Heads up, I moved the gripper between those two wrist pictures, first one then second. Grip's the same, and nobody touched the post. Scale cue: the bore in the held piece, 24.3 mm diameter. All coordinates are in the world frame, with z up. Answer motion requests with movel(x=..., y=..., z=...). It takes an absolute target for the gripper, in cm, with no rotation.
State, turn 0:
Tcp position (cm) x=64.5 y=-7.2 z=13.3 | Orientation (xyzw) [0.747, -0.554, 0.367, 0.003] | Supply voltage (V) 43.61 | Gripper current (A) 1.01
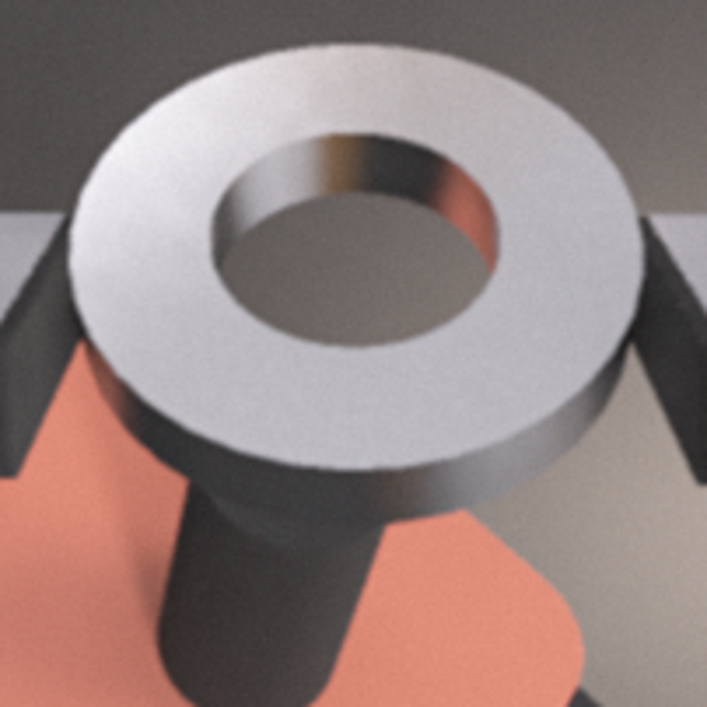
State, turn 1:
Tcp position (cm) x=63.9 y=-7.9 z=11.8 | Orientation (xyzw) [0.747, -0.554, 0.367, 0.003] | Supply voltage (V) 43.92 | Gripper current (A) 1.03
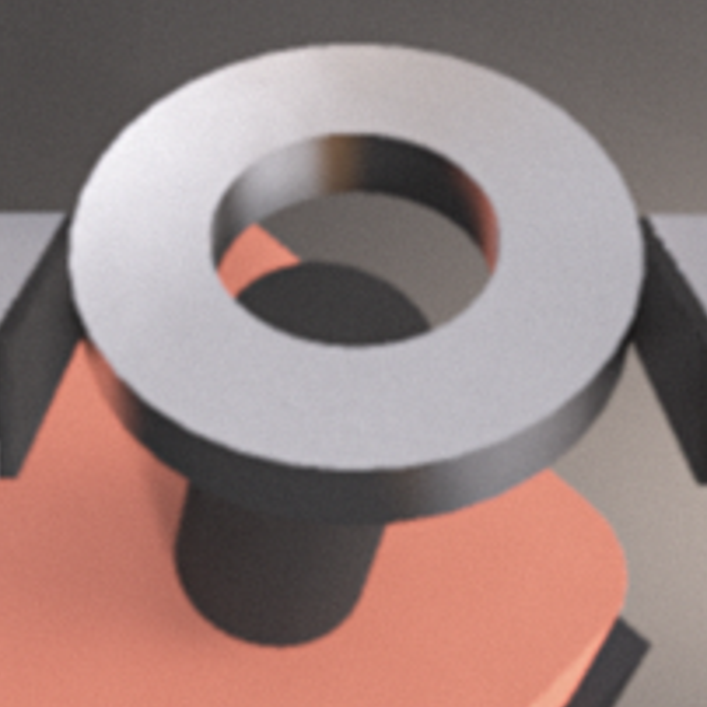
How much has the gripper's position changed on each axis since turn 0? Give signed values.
x=-0.6 y=-0.7 z=-1.5
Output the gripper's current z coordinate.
11.8
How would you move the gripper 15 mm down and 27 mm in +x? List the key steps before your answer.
Now at x=63.9 y=-7.9 z=11.8
Move by x=2.7 y=0.0 z=-1.5
x: 63.9 + 2.7 = 66.6
y: -7.9 + 0.0 = -7.9
z: 11.8 - 1.5 = 10.3
Answer: movel(x=66.6, y=-7.9, z=10.3)
